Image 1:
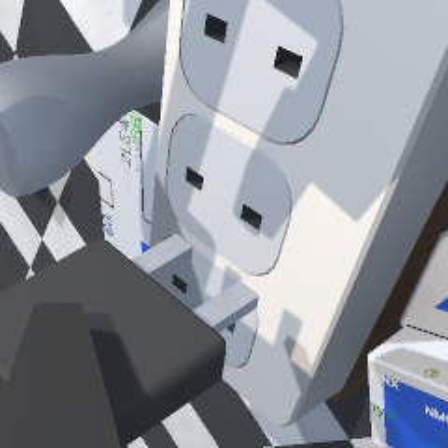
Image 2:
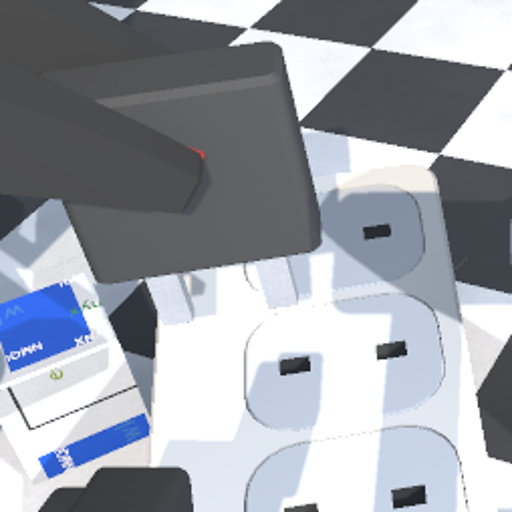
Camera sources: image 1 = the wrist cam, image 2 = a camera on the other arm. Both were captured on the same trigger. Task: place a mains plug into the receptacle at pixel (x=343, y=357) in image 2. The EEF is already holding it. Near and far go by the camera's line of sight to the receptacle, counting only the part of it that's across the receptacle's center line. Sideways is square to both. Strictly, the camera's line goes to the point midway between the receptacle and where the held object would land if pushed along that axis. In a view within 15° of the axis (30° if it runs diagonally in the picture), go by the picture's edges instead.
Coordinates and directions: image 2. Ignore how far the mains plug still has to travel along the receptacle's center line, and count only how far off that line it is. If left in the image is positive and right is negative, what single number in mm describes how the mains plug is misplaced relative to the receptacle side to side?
+20 mm

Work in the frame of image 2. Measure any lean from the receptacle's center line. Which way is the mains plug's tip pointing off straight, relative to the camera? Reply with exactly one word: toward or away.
toward

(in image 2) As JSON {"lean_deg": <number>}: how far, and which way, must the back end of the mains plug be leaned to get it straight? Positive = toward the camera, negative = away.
{"lean_deg": 5.3}

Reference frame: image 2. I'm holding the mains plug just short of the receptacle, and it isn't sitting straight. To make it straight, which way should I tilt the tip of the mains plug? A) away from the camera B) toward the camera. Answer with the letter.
A
